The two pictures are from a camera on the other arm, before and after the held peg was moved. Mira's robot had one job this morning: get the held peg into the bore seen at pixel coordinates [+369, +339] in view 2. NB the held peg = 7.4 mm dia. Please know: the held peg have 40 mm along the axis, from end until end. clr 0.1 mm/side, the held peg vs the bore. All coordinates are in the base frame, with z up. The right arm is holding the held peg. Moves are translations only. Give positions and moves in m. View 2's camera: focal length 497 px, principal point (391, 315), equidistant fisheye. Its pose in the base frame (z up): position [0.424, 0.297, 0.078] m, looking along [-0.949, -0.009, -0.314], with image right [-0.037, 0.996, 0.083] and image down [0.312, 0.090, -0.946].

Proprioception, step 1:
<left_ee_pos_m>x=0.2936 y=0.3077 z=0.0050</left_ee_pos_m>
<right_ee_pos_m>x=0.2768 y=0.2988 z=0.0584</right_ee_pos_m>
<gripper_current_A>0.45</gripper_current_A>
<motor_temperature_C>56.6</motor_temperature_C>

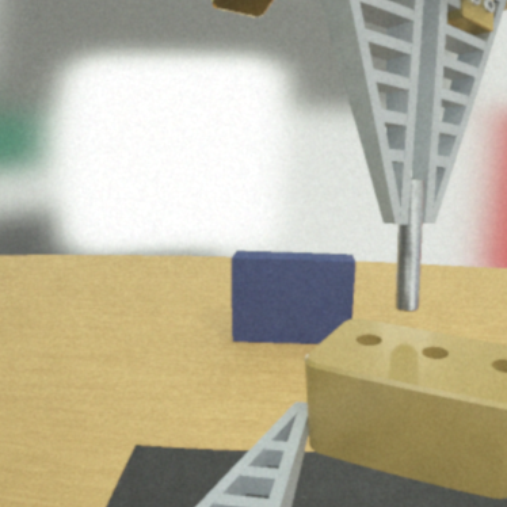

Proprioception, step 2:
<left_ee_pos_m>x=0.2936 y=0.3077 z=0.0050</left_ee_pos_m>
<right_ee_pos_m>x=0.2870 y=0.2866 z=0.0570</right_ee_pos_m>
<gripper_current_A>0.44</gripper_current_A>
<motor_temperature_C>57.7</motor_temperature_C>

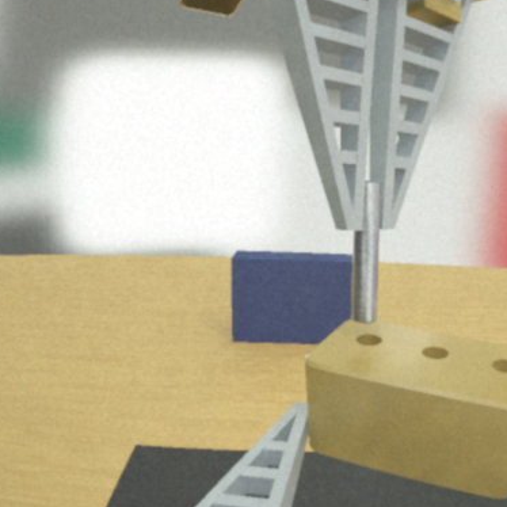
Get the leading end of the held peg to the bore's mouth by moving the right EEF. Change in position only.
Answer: x=-0.0003 y=0.0018 z=-0.0058

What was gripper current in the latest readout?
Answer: 0.44 A

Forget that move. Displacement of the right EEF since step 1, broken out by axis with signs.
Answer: x=0.0102 y=-0.0122 z=-0.0014
